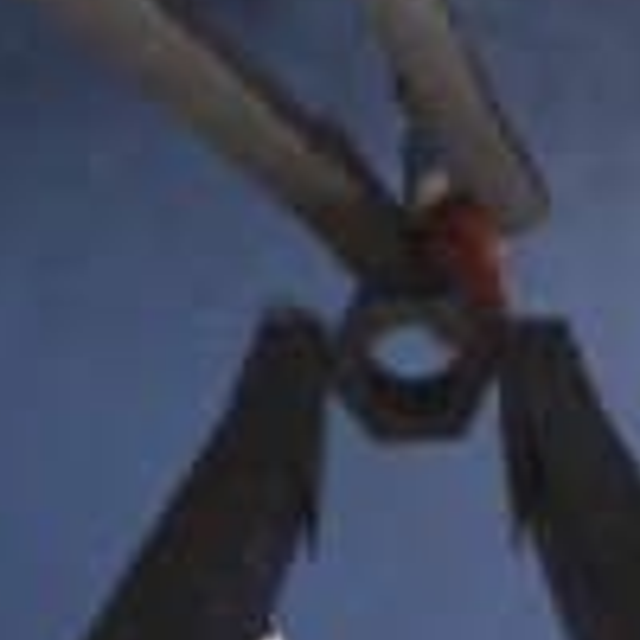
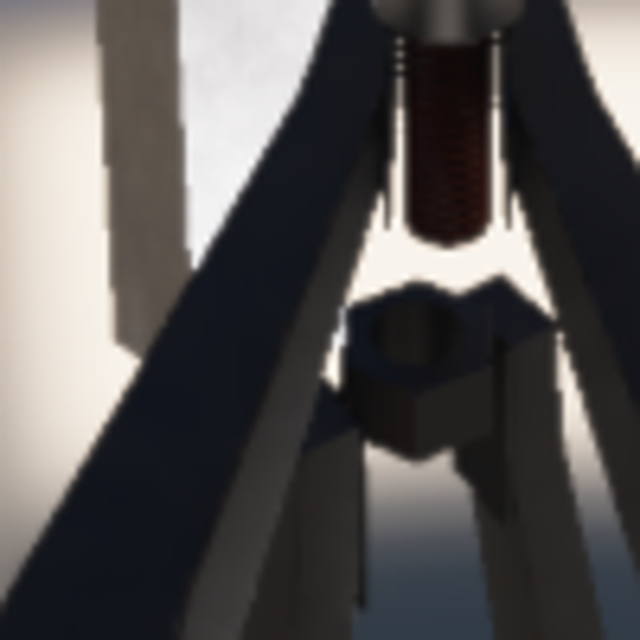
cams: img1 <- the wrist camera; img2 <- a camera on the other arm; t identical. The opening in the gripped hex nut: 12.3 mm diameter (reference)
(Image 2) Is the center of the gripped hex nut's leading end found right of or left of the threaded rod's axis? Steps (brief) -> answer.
Leading end at (417, 331), threaded rod at (447, 221)
Gap along the axis ≈ 10.8 mm
Pushed straight on, it lands at (416, 259)
Its miss has a component of 31.1 px left
Scale that way ≈ 7.8 px/mm
Offset = 31.1 / 7.8 = 4.0 mm
=> Left
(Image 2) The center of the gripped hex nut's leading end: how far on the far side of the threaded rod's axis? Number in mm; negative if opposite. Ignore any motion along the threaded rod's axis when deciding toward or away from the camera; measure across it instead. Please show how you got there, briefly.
Image 2: leading end at (417, 331), threaded rod at (447, 221)
Image 1: leading end at (414, 334), threaded rod at (467, 319)
Let g be the gap along the axis, d the offset away from image 2's camera, and s the offset to the right in image 2
s ≈ -4.0 mm
In image 2 it looks 13.1 mm out along the axis: 0.8 g - 0.6 d - 0.01 s = 13.1
In image 1 it looks 1.3 mm out along the axis: 0.48 g + 0.76 d - 0.43 s = 1.3
Solving: g = 10.8 mm, d = -7.4 mm
=> -7.4
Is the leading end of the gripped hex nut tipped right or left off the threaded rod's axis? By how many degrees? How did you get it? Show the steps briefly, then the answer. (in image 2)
Leading end at (417, 331)
10 mm back along its center line: (417, 398)
If it were straight, that would be at (417, 395)
The difference has a component of 0.2 px right
At about 7.72 px/mm, that's 0.2 / 7.72 = 0.0 mm
Its rear end leans asin(0.0 / 10) = 0° that way
=> 0°
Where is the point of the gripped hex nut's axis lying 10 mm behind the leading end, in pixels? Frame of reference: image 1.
(413, 372)
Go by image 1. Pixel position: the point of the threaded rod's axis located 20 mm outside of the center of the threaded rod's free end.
(473, 398)
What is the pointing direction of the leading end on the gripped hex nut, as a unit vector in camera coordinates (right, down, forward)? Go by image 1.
[-0.01, -0.24, 0.97]
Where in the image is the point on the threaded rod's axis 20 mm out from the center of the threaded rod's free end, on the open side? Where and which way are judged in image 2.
(447, 349)
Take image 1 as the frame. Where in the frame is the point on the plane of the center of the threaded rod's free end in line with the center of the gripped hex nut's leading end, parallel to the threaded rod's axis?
(414, 294)
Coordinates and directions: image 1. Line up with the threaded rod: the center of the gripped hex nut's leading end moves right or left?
Right
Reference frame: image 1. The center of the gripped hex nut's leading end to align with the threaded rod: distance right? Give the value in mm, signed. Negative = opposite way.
7.2
